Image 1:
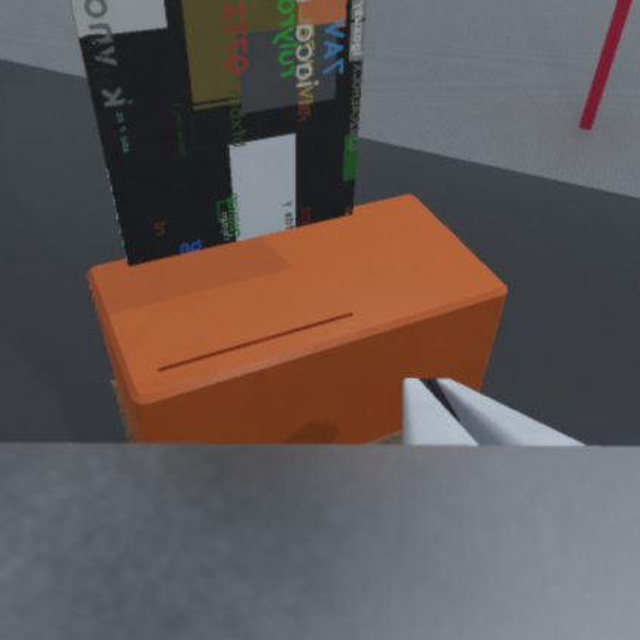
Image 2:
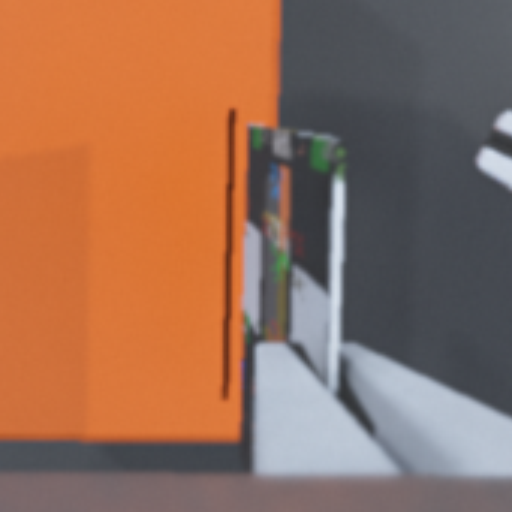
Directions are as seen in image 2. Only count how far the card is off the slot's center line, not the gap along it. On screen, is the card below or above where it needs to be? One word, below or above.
below
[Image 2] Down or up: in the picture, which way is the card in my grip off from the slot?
down
